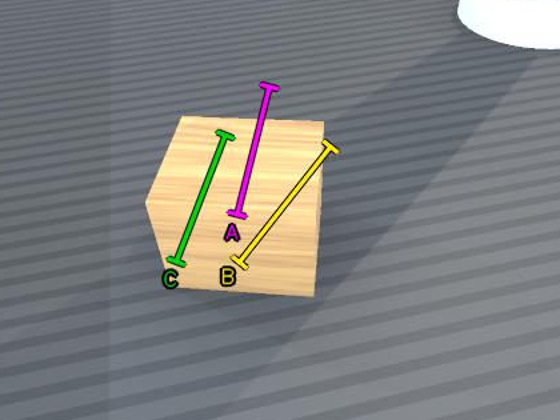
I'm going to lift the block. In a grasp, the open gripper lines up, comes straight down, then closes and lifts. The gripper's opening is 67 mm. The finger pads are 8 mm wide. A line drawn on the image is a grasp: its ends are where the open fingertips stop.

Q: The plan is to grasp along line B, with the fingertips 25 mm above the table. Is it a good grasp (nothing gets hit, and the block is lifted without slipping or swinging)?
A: Yes.
